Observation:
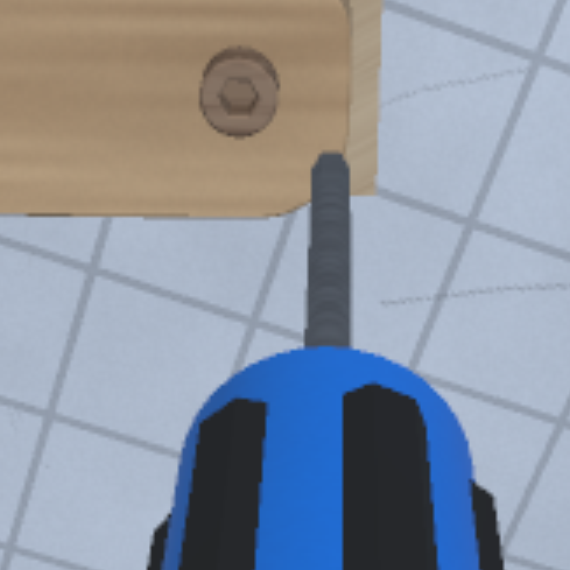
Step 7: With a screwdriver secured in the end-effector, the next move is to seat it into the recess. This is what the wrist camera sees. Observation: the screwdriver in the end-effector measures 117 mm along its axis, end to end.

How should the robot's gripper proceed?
Move the screwdriver 10.2 mm left and 1.4 mm farther from the camera. Then slide it straight in.
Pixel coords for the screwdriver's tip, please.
(331, 167)
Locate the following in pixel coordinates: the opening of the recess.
(238, 99)
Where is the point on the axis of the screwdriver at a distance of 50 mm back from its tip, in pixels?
(327, 385)
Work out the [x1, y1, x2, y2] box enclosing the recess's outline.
[219, 81, 257, 116]
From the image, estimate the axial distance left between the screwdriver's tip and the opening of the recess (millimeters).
25.4 mm
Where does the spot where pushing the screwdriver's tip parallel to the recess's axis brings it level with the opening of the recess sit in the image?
(331, 94)
